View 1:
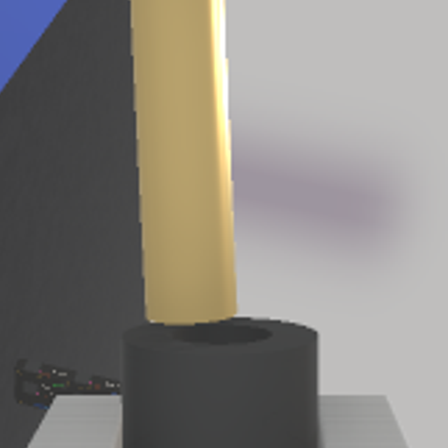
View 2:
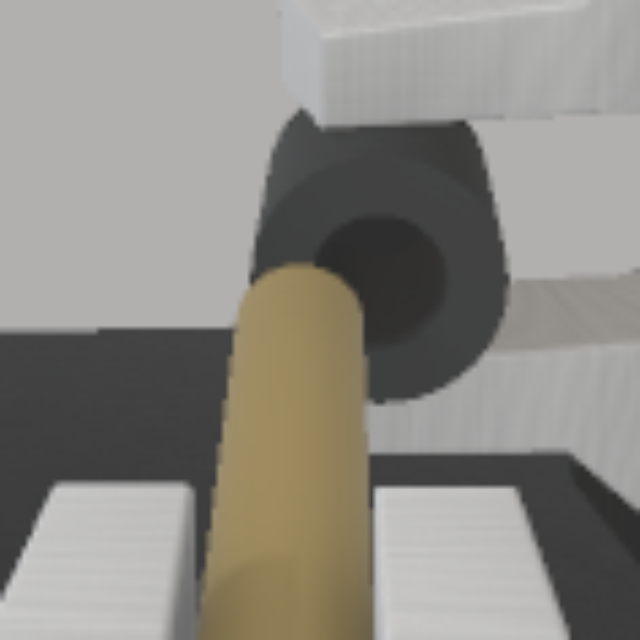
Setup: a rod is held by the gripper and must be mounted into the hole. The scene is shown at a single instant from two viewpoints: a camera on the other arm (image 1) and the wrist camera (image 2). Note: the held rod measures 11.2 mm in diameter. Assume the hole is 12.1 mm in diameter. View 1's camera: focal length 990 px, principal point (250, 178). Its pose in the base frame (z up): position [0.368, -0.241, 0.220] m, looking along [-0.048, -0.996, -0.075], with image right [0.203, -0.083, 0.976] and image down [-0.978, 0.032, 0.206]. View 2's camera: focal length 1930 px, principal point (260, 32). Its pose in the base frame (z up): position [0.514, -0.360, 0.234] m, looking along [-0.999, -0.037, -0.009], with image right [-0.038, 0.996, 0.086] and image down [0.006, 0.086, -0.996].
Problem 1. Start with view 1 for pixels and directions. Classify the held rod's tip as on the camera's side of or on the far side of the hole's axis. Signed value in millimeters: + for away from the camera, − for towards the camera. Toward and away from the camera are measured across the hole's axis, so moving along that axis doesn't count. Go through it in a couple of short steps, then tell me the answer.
View 1: tip at (191, 314), hole at (220, 334)
View 2: tip at (299, 325), hole at (379, 281)
Let g be the gap along the axis, d the offset away from view 1's camera, and s the offset to the right in view 1
s ≈ -3.4 mm
In view 1 it looks 2.3 mm out along the axis: 0.98 g + 0.19 d = 2.3
In view 2 it looks -7.0 mm across the axis (right is positive): -1.0 d - 0.02 s = -7.0
Solving: g = 1.0 mm, d = 7.1 mm
So: 7.1
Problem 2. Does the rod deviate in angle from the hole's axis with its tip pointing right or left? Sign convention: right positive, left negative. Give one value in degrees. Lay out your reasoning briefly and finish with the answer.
Tip at (191, 314)
30 mm back along its center line: (180, 69)
If it were straight, that would be at (191, 69)
The difference has a component of 11.2 px left
At about 8.26 px/mm, that's 11.2 / 8.26 = 1.4 mm
Its tail end leans asin(1.4 / 30) = 3° that way, so its tip points right
So: 3
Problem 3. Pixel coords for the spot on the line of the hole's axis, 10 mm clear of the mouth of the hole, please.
(220, 247)
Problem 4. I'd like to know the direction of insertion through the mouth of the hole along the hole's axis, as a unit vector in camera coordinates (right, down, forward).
[0.00, 1.00, 0.03]
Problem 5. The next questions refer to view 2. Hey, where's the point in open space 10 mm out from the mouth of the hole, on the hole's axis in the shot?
(379, 322)
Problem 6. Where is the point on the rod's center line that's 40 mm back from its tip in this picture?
(289, 560)
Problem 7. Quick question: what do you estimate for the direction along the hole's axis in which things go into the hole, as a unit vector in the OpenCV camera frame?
[0.05, -0.21, 0.98]
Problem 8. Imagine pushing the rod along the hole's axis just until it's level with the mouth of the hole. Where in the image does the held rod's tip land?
(300, 320)
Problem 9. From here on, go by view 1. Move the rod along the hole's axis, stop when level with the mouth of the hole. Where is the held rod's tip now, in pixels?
(191, 323)
